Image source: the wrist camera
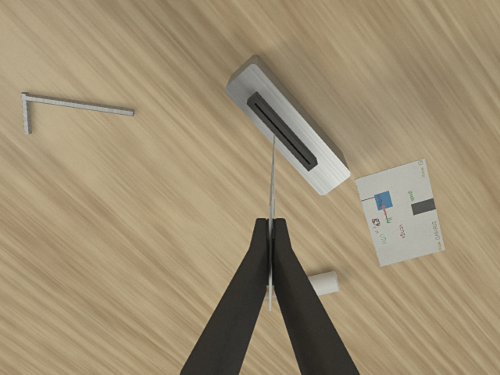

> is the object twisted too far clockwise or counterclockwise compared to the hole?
clockwise
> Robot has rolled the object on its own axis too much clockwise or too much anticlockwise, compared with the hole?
clockwise
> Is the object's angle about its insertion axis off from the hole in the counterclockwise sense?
No.
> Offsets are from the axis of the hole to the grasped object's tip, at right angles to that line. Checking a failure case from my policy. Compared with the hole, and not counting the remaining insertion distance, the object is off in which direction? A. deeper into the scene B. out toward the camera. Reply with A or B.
A
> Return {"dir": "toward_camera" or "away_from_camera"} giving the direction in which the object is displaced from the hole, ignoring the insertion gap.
{"dir": "away_from_camera"}
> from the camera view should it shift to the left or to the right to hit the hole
to the right
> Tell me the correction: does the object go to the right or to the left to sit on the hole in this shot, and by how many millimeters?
To the right, 6 millimeters
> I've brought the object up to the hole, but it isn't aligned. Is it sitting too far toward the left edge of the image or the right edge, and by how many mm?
The left edge, 6 mm
